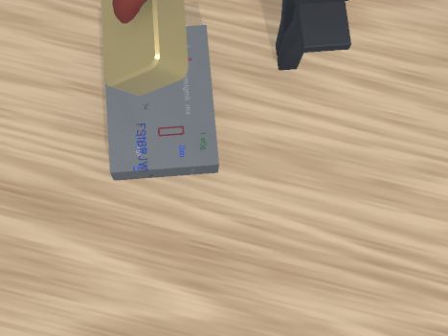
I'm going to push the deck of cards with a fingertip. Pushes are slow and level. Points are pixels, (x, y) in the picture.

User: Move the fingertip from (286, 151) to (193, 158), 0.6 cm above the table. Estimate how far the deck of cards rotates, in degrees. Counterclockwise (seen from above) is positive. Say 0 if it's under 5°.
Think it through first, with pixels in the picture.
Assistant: In the picture, it goes mostly left.
The center of mass is at (160, 102).
The push's line passes below the center of mass.
Pushing left, below the center of mass, turns it clockwise.
Answer: -16
